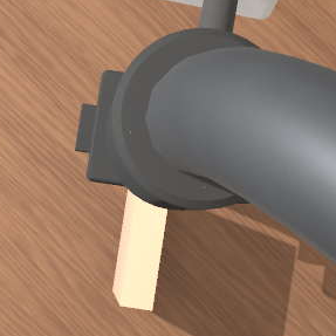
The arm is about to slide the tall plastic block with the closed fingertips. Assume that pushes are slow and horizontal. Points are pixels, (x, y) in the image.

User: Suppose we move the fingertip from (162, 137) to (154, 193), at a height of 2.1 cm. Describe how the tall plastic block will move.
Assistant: It slides along with almost no turn.
